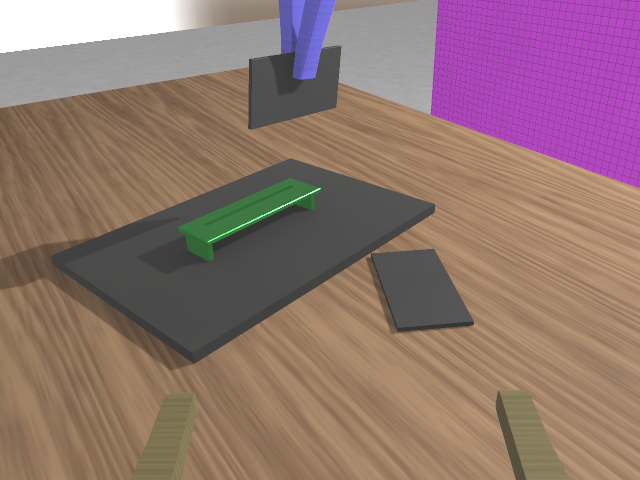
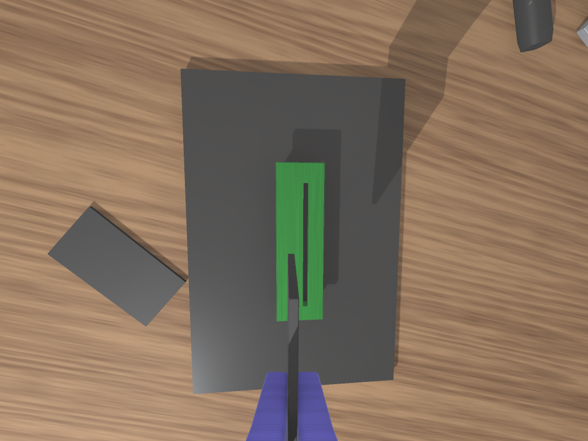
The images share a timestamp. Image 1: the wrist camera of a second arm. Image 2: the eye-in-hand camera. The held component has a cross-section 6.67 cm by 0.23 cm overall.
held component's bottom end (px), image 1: (295, 117)
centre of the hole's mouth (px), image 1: (251, 204)
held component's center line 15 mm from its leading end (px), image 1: (296, 90)
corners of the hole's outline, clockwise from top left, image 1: (203, 224), (290, 185), (293, 186), (206, 225)
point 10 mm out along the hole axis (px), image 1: (250, 188)
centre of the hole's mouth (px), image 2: (305, 246)
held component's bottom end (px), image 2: (290, 340)
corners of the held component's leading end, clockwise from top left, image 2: (287, 255), (294, 255), (292, 417), (287, 417)
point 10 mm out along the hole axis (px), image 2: (308, 249)
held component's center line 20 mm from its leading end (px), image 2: (291, 381)
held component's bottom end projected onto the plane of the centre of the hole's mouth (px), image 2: (282, 294)
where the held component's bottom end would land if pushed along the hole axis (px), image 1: (298, 195)

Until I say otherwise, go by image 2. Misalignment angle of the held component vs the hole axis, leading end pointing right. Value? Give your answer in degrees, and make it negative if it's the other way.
5

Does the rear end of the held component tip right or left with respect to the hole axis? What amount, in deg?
5 degrees left

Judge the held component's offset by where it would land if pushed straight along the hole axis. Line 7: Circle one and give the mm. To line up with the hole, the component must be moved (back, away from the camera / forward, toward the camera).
Forward, toward the camera, 20.7 mm

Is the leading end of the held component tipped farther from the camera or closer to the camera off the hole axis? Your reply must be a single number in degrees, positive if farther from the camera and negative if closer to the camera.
-2

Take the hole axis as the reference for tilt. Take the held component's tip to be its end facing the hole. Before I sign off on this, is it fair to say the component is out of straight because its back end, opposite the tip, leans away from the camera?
Yes
